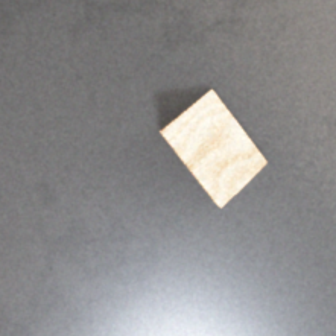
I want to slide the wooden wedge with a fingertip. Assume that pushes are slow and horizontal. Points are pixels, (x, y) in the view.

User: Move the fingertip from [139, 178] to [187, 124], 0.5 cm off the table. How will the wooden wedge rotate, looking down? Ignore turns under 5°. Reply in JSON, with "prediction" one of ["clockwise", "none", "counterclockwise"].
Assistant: {"prediction": "clockwise"}
